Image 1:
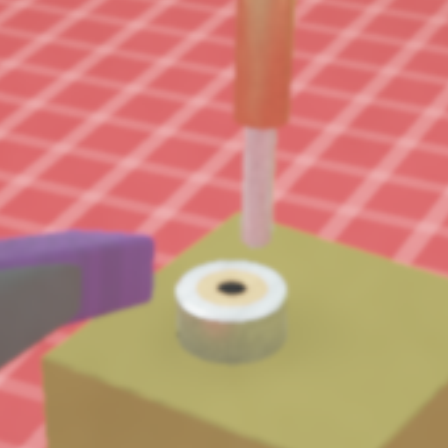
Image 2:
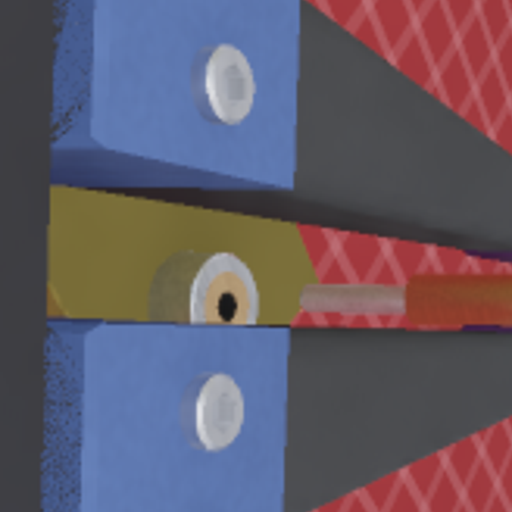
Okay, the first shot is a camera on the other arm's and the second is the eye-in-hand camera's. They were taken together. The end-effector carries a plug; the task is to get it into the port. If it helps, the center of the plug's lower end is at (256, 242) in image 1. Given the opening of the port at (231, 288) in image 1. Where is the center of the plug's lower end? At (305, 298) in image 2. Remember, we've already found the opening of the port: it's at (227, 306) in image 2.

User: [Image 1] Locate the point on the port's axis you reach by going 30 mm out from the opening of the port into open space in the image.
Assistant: (231, 86)
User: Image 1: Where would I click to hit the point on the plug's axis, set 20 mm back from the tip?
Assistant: (261, 103)
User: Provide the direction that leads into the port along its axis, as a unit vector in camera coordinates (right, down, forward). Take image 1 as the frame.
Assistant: [0.02, 0.88, 0.47]
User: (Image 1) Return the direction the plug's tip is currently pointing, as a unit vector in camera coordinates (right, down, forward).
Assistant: [-0.01, 0.89, 0.46]
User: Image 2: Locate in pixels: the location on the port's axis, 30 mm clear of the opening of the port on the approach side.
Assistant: (416, 317)
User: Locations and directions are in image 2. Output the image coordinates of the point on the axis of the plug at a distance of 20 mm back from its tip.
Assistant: (430, 299)
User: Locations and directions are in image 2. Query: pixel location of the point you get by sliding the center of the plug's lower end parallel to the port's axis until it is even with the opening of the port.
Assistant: (249, 295)
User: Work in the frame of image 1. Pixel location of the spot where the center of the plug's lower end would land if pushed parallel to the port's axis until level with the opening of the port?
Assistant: (255, 304)
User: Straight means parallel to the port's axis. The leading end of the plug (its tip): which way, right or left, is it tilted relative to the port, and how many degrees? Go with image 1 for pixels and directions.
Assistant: Left, 2°
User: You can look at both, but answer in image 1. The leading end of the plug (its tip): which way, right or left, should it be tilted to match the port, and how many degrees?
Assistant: Right, 2°
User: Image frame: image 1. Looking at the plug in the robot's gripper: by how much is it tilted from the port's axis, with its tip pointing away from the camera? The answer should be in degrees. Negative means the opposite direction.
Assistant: -1
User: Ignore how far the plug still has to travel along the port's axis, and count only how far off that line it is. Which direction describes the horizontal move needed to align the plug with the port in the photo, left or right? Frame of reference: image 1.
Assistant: Left
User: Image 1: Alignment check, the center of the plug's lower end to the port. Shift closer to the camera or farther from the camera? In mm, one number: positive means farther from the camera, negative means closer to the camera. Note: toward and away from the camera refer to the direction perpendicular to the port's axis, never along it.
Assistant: +4.1
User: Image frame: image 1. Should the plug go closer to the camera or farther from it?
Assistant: Farther
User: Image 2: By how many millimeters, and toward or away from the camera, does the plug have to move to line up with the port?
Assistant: 4.9 mm toward the camera.
